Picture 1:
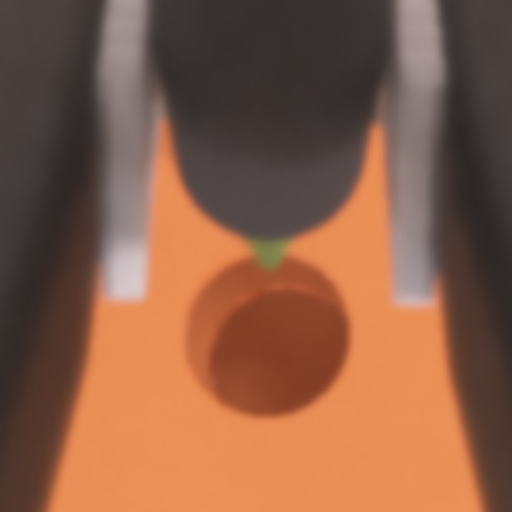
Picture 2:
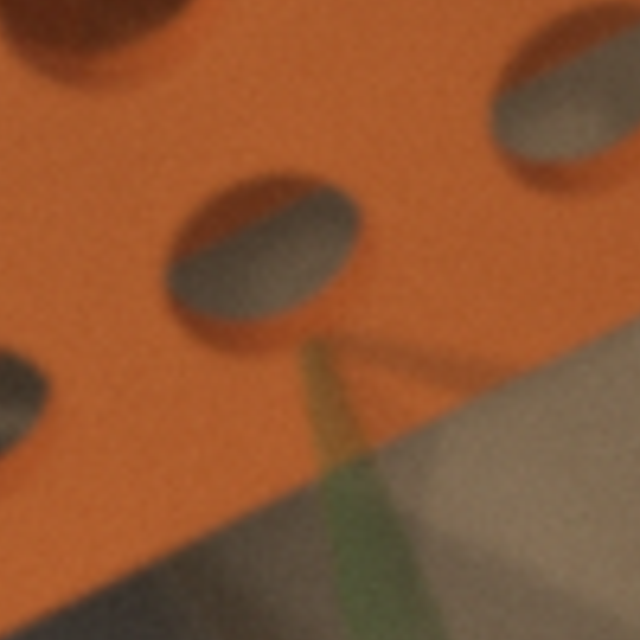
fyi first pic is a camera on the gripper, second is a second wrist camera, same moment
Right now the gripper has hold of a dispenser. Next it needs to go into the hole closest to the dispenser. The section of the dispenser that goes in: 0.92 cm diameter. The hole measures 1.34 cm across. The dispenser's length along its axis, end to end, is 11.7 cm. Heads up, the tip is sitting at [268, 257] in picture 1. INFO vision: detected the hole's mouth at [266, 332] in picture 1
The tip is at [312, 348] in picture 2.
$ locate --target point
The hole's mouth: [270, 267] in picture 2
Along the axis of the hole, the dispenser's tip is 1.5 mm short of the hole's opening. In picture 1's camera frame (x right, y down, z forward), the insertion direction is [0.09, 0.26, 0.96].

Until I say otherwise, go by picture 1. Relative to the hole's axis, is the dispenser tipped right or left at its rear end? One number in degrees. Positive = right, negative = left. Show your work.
Tip at [268, 257]
50 mm back along its center line: [270, 138]
If it were straight, that would be at [219, 158]
The difference has a component of 50.7 px right
At about 16.32 px/mm, that's 50.7 / 16.32 = 3.1 mm
Its rear end leans asin(3.1 / 50) = 4° that way, so its tip points left
Answer: +4
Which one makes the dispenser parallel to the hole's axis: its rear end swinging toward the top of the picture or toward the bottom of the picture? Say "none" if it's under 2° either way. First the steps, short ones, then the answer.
Tip at [268, 257]
50 mm back along its center line: [270, 138]
If it were straight, that would be at [219, 158]
The difference has a component of 19.9 px toward the top of the picture
At about 16.12 px/mm, that's 19.9 / 16.12 = 1.2 mm
Its rear end leans asin(1.2 / 50) = 1° that way, so its tip points toward the bottom of the picture
Answer: none
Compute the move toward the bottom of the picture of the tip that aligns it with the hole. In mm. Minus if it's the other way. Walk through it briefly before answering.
Tip at [268, 257], hole at [266, 332]
Gap along the axis ≈ 1.5 mm
Pushed straight in, it lands at [269, 259]
Its miss has a component of 72.8 px toward the top of the picture
Scale that way ≈ 12.66 px/mm
Offset = 72.8 / 12.66 = 5.8 mm
Answer: +5.8
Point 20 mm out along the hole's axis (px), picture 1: [249, 306]
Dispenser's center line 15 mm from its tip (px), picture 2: [362, 520]
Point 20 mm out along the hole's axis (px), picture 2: [353, 486]
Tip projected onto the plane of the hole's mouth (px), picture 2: [306, 333]
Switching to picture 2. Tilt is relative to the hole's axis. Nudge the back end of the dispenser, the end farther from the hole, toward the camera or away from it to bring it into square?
Toward the camera
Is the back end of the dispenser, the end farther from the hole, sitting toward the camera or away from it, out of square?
Away from it
